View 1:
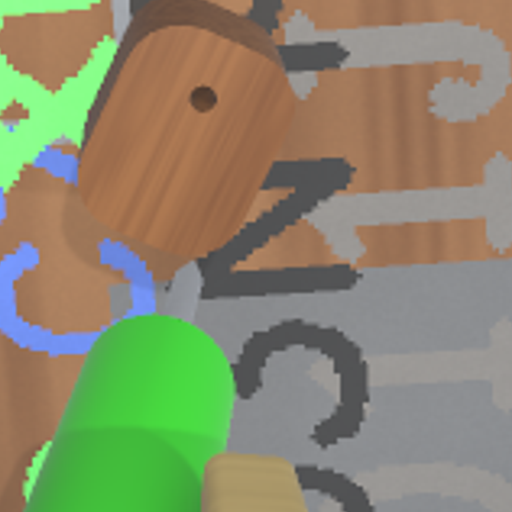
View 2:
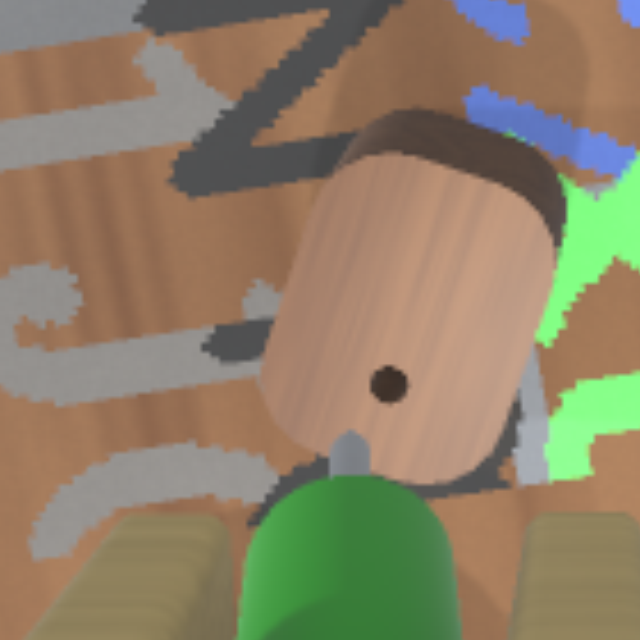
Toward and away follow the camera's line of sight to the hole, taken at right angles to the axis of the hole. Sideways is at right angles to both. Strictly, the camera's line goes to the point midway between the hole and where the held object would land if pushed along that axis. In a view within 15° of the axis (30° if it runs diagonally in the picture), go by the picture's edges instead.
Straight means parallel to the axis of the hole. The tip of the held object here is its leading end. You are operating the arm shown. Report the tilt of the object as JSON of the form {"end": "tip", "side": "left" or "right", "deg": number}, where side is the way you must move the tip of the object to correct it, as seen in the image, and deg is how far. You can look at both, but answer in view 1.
{"end": "tip", "side": "left", "deg": 8}

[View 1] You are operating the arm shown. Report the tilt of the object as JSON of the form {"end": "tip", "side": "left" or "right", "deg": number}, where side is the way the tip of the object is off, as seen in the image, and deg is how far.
{"end": "tip", "side": "right", "deg": 8}

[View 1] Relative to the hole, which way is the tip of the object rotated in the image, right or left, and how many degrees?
Right, 8 degrees

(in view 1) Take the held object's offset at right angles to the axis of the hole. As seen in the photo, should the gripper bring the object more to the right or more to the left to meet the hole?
It should bring it more to the right.

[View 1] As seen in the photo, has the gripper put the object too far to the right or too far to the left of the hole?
It has put it too far to the left.

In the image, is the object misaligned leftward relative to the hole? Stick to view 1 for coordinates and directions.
Yes

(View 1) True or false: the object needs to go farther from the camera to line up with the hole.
False

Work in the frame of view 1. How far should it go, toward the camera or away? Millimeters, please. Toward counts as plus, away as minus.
+6.3 mm
